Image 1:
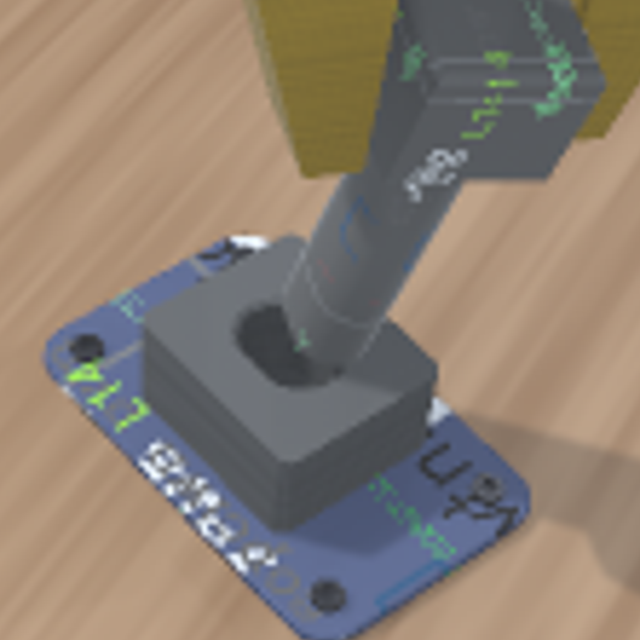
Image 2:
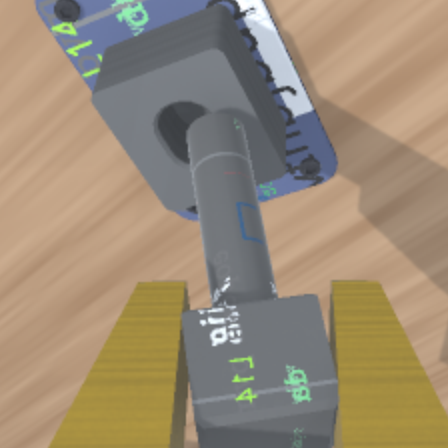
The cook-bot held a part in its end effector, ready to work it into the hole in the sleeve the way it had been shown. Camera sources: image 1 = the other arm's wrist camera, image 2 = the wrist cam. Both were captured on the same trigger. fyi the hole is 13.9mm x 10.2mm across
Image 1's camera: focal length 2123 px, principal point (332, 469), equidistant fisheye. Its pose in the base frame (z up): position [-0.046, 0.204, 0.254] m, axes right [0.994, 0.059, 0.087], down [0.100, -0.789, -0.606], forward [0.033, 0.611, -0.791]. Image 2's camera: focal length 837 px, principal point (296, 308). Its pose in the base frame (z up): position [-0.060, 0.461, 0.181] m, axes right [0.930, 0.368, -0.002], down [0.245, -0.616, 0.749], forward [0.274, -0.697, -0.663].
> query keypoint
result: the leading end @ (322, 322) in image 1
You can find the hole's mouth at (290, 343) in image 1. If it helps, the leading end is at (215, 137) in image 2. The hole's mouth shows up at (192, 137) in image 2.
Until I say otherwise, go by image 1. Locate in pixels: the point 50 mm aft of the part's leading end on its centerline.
(471, 53)
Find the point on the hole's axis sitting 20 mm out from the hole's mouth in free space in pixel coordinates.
(303, 227)
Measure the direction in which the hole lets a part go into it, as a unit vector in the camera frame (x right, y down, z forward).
[-0.09, 0.61, 0.79]
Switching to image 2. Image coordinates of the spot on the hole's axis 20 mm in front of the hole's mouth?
(181, 214)
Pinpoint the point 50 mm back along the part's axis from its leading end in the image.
(261, 395)
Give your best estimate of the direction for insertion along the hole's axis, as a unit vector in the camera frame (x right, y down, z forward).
[0.00, -0.75, 0.66]
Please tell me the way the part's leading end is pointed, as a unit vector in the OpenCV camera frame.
[-0.18, -0.84, 0.52]
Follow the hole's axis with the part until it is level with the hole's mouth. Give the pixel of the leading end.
(216, 132)
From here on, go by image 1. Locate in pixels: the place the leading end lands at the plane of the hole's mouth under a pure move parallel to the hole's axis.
(321, 330)
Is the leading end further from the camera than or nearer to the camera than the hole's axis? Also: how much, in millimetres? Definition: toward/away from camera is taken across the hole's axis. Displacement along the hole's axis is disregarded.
Further, 2.6 mm
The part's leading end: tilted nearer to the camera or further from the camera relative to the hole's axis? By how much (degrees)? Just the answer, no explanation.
Further, 5 degrees
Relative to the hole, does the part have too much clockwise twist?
Yes.
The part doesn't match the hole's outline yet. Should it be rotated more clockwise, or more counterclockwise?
It should be rotated more counterclockwise.
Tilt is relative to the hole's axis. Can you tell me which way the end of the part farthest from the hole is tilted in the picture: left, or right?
Right
